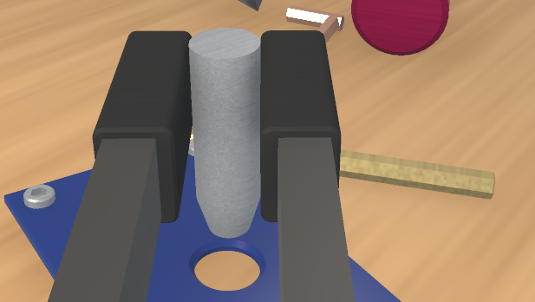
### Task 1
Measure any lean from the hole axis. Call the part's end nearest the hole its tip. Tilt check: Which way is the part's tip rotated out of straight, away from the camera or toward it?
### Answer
The tip is rotated 1.7° away from the camera.
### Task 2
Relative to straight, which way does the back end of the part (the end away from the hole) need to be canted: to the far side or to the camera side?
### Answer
Far side
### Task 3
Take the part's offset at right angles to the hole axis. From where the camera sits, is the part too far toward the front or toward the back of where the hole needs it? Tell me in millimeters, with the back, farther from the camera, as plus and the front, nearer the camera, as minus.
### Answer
+5.6 mm
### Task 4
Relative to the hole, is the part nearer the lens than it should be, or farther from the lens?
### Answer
Farther
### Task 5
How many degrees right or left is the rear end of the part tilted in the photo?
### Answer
2.9° left.
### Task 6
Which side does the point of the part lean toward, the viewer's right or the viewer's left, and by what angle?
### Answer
The viewer's right, 2.9°
